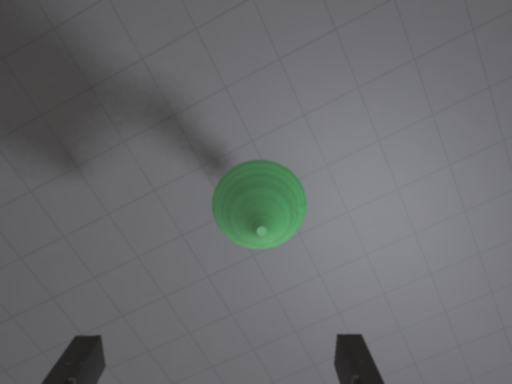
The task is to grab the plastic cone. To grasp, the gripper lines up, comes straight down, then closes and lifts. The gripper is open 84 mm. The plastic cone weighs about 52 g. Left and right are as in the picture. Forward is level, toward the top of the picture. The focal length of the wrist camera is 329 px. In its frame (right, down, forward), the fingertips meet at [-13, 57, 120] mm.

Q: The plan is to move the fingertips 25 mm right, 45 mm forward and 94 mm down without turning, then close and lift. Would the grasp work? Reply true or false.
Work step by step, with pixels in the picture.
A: Open fingertips: [202, 169] and [342, 170]
Their height above the table: 28 mm
Way in: clear.
Between the pads: nothing. They close 12 mm to the side of it.
Answer: false

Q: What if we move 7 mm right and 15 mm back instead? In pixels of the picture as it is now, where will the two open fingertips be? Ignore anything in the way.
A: [128, 383] and [351, 381]
